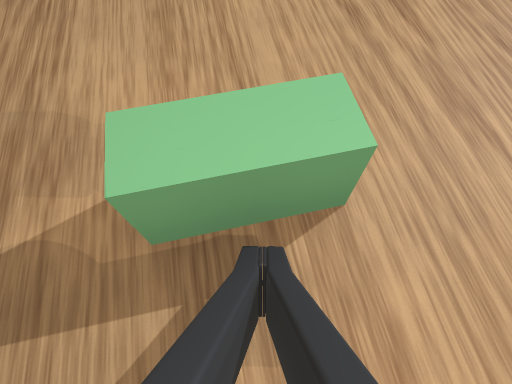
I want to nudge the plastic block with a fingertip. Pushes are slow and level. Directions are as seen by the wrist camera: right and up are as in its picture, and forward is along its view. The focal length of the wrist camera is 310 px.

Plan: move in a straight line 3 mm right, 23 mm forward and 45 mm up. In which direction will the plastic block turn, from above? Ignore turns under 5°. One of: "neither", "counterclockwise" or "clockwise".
counterclockwise
